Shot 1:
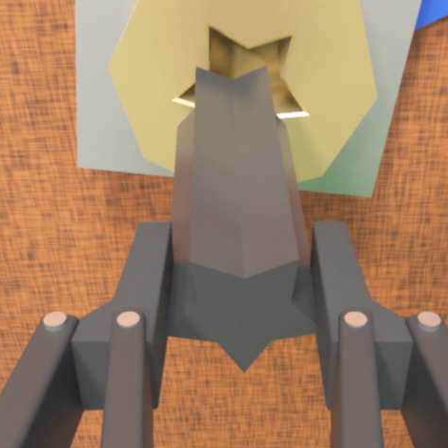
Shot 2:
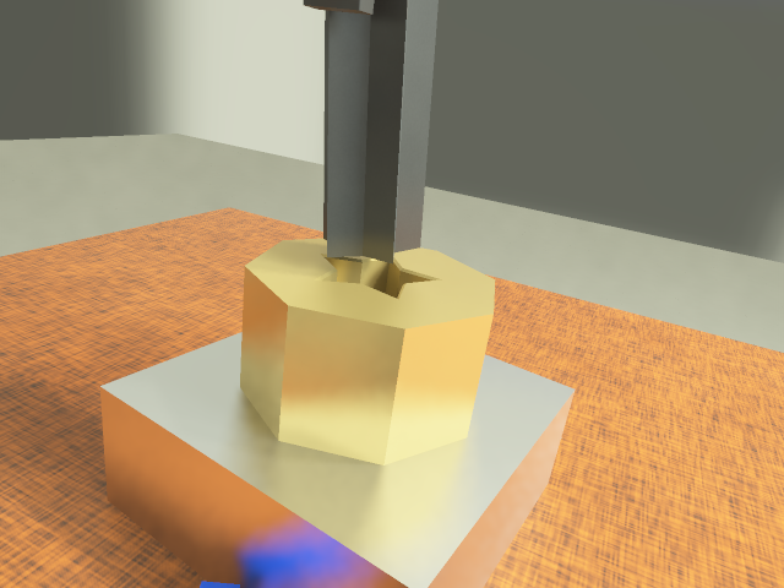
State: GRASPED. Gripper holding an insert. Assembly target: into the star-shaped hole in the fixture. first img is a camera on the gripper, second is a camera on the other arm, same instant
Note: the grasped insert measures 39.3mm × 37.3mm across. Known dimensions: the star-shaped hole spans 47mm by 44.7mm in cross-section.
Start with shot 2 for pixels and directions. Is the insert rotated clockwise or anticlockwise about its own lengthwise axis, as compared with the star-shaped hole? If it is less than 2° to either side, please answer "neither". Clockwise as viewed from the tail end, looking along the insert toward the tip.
anticlockwise
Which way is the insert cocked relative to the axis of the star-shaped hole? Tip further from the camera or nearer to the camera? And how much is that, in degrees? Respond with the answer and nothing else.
0°
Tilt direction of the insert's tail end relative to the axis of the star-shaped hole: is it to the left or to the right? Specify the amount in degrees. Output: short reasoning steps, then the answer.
Tip at (368,247)
50 mm back along its center line: (373,112)
If it were straight, that would be at (384,113)
The difference has a component of 11.4 px to the left
At about 2.82 px/mm, that's 11.4 / 2.82 = 4.0 mm
Its tail end leans asin(4.0 / 50) = 5° that way, so its tip points to the right
Answer: left, 5°
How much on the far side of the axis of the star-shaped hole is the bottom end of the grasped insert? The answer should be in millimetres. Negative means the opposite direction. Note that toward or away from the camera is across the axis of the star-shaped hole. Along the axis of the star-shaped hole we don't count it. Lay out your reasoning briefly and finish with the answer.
Shot 2: tip at (368,247), star-shaped hole at (373,272)
Shot 1: tip at (231,109), star-shaped hole at (243,86)
Let g be the gap along the axis, d the offset away from shot 2's camera, and s the offset to the right in shot 2
s ≈ -3.1 mm
In shot 2 it looks 9.2 mm out along the axis: 0.94 g + 0.33 d = 9.2
In shot 1 it looks -4.3 mm across the axis (right is positive): -0.9 d - 0.44 s = -4.3
Solving: g = 7.6 mm, d = 6.3 mm
Answer: 6.3
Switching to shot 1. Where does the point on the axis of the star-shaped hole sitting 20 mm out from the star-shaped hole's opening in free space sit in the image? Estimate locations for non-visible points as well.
(243,108)
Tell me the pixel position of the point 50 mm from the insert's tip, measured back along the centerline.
(236,188)
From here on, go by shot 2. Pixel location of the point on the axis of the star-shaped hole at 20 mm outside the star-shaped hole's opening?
(380,221)
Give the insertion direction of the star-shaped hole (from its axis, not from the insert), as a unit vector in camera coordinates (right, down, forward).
[-0.13, 0.92, 0.36]
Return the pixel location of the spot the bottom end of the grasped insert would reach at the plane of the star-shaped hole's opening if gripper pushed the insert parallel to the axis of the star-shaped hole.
(366,265)
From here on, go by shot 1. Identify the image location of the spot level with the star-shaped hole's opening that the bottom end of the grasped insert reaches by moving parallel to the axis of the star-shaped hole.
(232,101)
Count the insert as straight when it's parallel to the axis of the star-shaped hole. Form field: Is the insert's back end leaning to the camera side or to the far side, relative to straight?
The back end leans 4° to the far side.
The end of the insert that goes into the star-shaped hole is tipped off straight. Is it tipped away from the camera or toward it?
toward
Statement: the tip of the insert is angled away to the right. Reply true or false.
false
